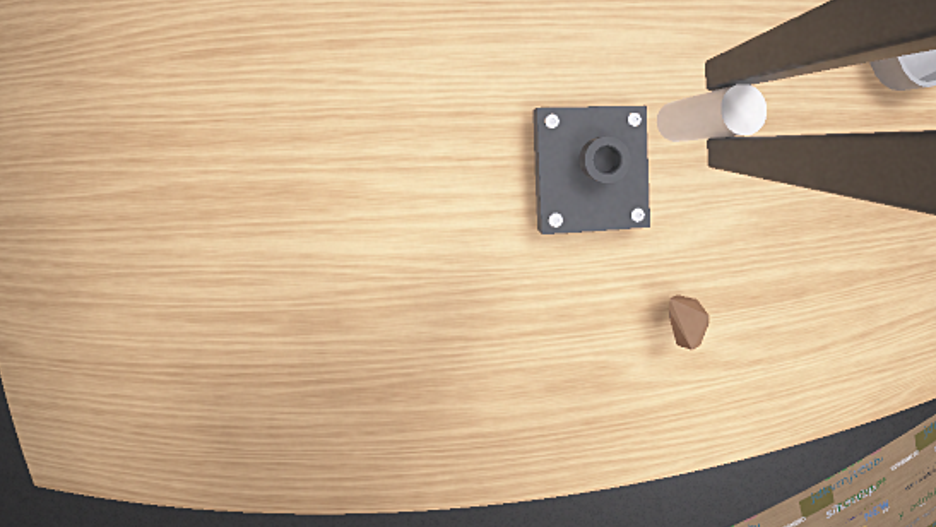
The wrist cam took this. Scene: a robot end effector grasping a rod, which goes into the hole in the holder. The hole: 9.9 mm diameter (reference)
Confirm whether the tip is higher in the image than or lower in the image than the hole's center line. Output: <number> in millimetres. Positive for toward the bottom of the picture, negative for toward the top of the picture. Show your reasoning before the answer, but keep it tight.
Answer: Tip at [675, 121], hole at [607, 159]
Gap along the axis ≈ 84.1 mm
Pushed straight in, it lands at [599, 131]
Its miss has a component of 28.2 px toward the top of the picture
Scale that way ≈ 2.7 px/mm
Offset = 28.2 / 2.7 = 10.4 mm
Final answer: -10.4

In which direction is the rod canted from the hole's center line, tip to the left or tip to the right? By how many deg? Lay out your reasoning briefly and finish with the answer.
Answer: Tip at [675, 121]
30 mm back along its center line: [731, 111]
If it were straight, that would be at [727, 114]
The difference has a component of 3.8 px to the right
At about 4.7 px/mm, that's 3.8 / 4.7 = 0.8 mm
Its tail end leans asin(0.8 / 30) = 2° that way, so its tip points to the left
Final answer: 2° left
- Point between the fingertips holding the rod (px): [716, 114]
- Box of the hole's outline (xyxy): [594, 146, 620, 173]
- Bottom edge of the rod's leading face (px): [675, 141]
